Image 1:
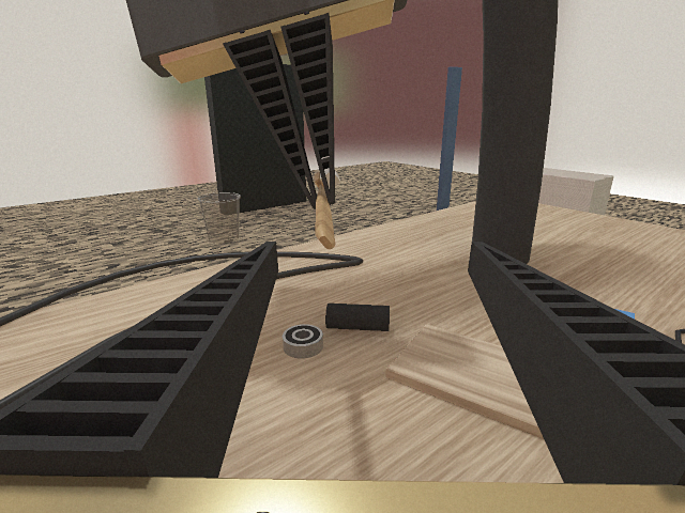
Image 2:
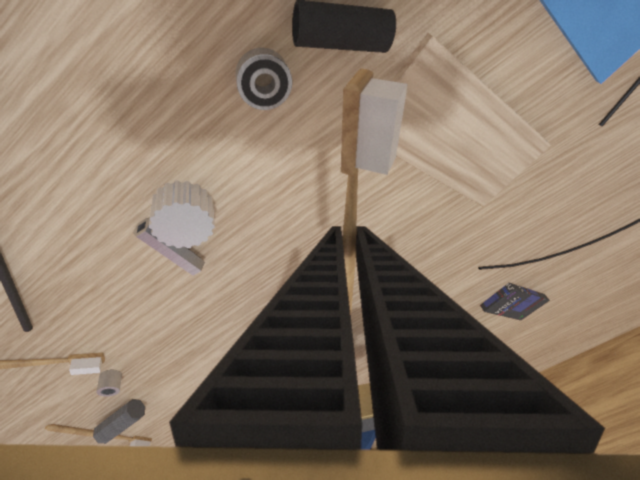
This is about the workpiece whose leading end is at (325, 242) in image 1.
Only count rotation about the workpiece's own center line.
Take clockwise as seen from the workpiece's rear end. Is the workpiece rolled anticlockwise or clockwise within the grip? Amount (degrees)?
22 degrees clockwise
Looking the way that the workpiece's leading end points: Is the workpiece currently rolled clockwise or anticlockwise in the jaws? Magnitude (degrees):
22 degrees clockwise
